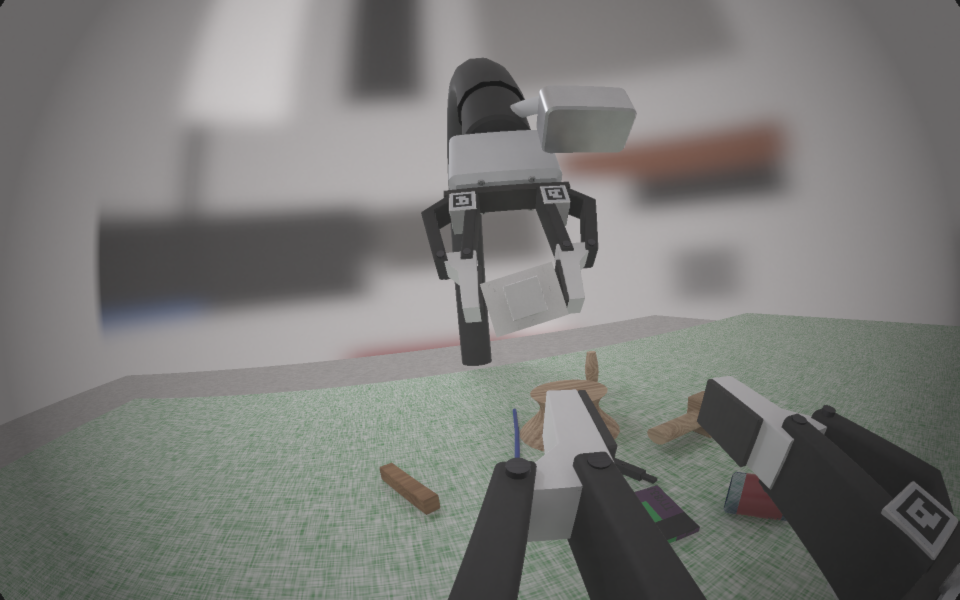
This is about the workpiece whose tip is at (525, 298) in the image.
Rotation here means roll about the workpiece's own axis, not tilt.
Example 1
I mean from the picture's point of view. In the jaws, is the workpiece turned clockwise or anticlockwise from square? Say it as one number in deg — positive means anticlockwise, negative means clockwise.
13

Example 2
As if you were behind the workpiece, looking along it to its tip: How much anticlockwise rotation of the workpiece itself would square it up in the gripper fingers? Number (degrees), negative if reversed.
13

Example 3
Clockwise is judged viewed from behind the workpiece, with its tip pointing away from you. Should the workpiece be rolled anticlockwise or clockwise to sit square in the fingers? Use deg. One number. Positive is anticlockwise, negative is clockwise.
13
